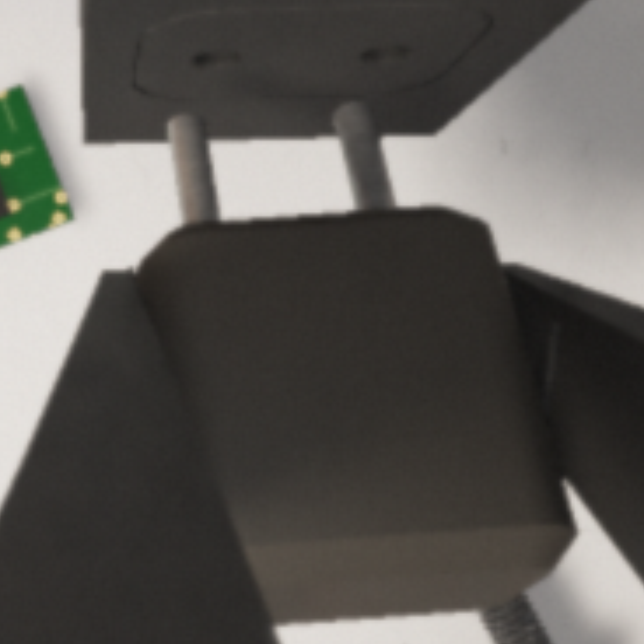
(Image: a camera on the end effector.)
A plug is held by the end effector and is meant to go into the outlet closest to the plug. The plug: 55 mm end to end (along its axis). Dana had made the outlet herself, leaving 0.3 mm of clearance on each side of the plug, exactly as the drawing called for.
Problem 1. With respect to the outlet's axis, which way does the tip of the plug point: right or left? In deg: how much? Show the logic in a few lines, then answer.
Tip at (269, 114)
50 mm back along its center line: (355, 547)
If it were straight, that would be at (288, 563)
The difference has a component of 66.2 px right
At about 10.19 px/mm, that's 66.2 / 10.19 = 6.5 mm
Its back end leans asin(6.5 / 50) = 7° that way, so its tip points left
Answer: Left, 7°
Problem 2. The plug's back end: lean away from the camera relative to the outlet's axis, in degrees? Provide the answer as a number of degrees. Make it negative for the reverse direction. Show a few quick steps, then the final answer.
If it were straight, the plug would be seen about 74° from end-on
It's seen about 56° from end-on
Its back end leans 74 - 56 = 18° closer to the camera, so its tip points farther from the camera
Answer: -18
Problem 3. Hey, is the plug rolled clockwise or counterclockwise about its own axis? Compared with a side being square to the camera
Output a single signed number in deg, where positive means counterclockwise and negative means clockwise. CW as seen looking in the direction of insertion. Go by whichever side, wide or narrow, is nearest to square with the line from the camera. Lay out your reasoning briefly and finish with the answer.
Across its tip, its midline runs from (167, 122) to (370, 107)
Square to the camera, that would run from (168, 138) to (373, 90)
So it's rolled about 16° clockwise
Answer: -16
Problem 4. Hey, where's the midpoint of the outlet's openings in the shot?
(300, 57)
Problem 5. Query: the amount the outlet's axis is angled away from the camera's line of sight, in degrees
71°
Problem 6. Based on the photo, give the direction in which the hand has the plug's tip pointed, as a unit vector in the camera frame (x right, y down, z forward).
[-0.07, -0.89, 0.45]
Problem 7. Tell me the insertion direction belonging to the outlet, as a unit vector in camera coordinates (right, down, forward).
[-0.01, -0.99, 0.13]
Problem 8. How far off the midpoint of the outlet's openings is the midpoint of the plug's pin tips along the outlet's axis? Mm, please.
6.3 mm
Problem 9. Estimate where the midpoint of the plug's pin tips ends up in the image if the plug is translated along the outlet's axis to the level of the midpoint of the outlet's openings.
(266, 61)
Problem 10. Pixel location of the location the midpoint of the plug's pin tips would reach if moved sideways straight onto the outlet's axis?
(302, 111)
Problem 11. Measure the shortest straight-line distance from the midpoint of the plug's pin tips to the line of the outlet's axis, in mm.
3.8 mm
